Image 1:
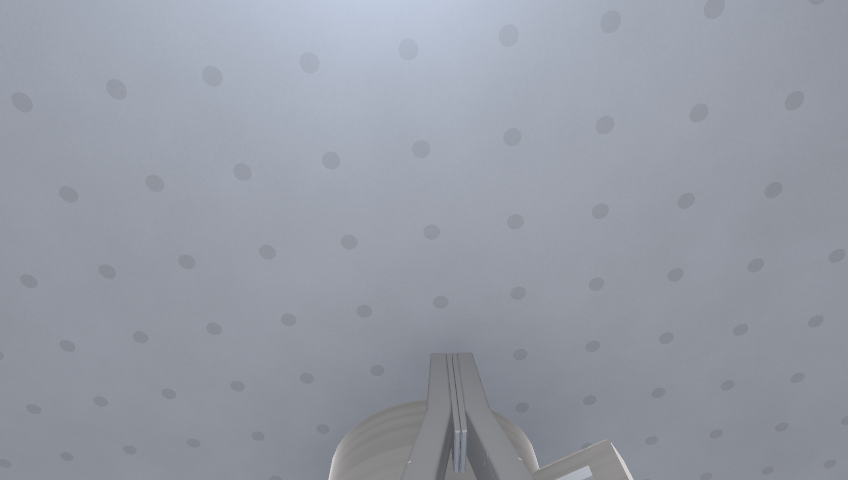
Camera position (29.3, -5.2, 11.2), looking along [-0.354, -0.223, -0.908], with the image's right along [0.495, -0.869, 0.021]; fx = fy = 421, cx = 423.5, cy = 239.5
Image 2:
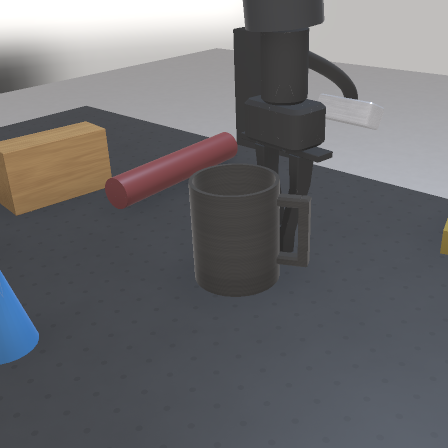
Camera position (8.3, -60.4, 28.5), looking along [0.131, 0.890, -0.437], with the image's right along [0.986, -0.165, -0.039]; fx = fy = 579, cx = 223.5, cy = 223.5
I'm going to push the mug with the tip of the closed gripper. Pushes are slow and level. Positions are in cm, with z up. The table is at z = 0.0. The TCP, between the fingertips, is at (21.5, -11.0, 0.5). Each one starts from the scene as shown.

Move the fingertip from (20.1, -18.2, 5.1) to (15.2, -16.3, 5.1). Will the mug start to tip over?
No.

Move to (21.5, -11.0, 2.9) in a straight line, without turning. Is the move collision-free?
Yes

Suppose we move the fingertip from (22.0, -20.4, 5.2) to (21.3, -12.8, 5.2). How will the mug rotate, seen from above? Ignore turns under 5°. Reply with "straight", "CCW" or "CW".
CCW

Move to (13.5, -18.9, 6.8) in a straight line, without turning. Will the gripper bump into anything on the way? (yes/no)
yes

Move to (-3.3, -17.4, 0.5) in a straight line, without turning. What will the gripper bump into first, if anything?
The mug
